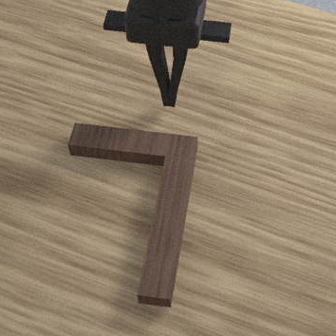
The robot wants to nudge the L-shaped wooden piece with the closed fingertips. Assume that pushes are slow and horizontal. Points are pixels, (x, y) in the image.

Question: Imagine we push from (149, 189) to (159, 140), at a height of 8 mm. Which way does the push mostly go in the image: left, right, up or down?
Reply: up

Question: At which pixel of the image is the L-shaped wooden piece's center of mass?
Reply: (151, 188)

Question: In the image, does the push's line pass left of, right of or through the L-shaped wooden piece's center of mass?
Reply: Through it

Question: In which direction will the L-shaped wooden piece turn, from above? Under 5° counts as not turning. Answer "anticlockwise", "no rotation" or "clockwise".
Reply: no rotation
